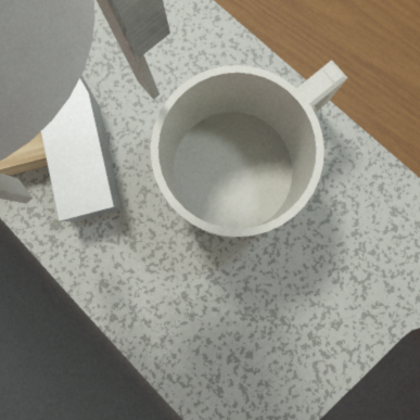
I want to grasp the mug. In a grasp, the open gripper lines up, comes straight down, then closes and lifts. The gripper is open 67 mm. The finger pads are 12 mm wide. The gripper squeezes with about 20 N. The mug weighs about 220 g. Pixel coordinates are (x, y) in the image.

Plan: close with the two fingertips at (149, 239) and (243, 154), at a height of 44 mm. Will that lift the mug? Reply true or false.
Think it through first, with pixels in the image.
Way in: clear.
The fingers overlap it by 42 mm from their tips.
Width at the pads: 3 mm
Once gripped, the pads press on it head-on.
Weight: about 220 g
Center of mass: (242, 156), 44 mm horizontally from the middle of where it's gripped
The pads can hold that.
Answer: true
